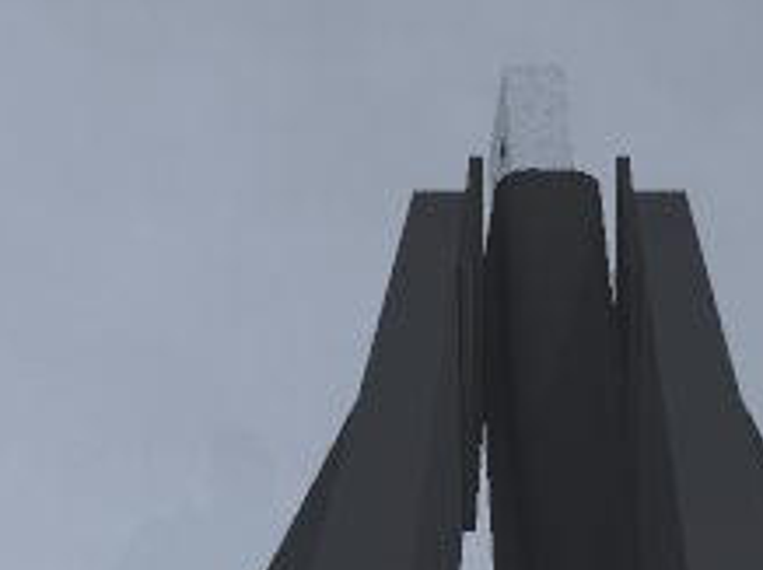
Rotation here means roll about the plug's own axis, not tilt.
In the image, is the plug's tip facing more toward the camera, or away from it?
away
